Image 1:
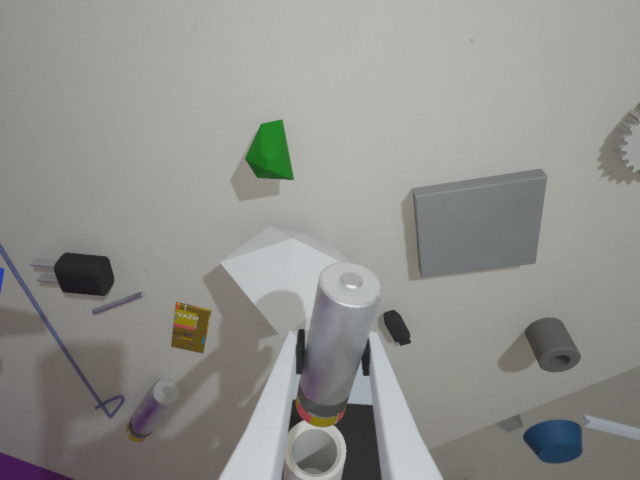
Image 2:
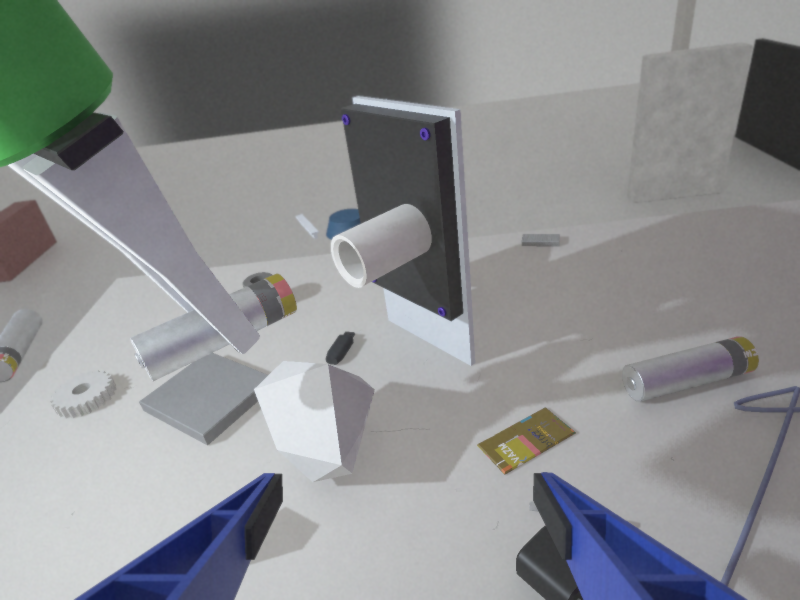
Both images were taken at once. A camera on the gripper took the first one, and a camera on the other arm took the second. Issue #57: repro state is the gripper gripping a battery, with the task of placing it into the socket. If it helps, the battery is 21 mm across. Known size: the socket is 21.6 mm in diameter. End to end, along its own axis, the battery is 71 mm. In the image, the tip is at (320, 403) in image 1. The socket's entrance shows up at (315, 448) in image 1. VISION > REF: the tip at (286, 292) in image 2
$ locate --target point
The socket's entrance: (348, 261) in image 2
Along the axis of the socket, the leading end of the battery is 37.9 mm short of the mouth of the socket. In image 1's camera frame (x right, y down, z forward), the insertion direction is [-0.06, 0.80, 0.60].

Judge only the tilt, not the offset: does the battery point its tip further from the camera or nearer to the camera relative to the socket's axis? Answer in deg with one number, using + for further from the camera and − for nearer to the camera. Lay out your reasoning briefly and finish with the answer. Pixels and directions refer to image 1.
If it were straight, the battery would be seen about 32° from end-on
It's seen about 33° from end-on
Its tail end leans 33 - 32 = 1° further from the camera, so its tip points nearer to the camera
Answer: -1
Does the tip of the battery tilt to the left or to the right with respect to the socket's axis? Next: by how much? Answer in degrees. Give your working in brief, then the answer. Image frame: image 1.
Tip at (320, 403)
50 mm back along its center line: (340, 323)
If it were straight, that would be at (329, 323)
The difference has a component of 11.4 px to the right
At about 2.87 px/mm, that's 11.4 / 2.87 = 4.0 mm
Its tail end leans asin(4.0 / 50) = 5° that way, so its tip points to the left
Answer: 5° left
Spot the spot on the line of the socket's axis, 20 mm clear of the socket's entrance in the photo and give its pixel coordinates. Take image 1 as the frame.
(317, 426)
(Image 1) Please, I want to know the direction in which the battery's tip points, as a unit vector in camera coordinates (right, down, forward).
[-0.14, 0.79, 0.59]
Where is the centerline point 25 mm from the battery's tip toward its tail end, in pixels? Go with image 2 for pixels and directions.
(238, 314)
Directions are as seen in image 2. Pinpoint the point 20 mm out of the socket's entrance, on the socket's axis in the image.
(316, 277)
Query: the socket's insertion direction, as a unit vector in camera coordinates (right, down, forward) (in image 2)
[0.74, -0.44, 0.51]
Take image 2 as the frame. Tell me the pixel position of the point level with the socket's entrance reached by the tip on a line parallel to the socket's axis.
(347, 261)
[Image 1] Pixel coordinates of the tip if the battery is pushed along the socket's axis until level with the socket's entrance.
(315, 448)
